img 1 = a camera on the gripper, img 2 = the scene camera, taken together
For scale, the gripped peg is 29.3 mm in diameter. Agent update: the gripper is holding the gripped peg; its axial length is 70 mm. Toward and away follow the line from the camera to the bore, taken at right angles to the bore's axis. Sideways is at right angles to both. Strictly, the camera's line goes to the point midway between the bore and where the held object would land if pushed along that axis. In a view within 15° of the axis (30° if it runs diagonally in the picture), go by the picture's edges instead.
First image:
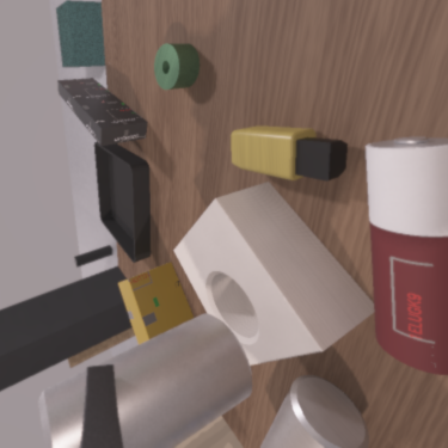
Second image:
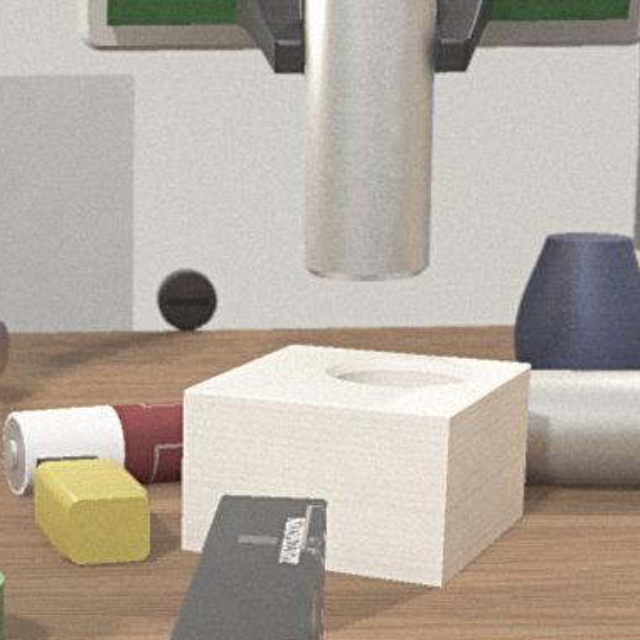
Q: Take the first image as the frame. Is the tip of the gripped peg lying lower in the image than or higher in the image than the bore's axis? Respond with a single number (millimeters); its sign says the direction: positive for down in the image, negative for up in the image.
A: 13.3
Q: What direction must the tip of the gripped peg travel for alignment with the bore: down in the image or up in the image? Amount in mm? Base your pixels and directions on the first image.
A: Up, 13.3 mm
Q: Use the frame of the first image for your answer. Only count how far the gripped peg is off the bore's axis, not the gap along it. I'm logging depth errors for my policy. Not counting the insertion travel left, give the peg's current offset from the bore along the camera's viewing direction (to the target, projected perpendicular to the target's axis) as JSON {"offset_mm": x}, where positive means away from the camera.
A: {"offset_mm": -12.7}
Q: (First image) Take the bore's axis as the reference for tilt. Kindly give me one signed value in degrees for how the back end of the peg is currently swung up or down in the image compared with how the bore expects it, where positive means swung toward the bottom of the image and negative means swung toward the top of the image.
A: -2°
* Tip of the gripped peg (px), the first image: (225, 351)
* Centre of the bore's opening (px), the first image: (229, 306)
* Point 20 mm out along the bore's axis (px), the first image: (197, 323)
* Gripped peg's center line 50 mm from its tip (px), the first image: (109, 417)
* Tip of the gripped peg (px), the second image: (365, 272)
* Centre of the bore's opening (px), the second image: (399, 372)
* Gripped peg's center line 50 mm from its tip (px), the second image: (369, 58)
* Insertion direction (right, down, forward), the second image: [0.01, 0.97, 0.23]
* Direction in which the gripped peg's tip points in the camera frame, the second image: [0.04, 0.97, 0.25]
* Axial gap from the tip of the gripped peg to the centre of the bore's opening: 20.9 mm
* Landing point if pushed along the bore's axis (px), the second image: (362, 359)
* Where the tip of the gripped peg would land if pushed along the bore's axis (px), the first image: (262, 328)
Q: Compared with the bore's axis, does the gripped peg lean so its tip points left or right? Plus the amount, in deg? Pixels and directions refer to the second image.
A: Right, 1°
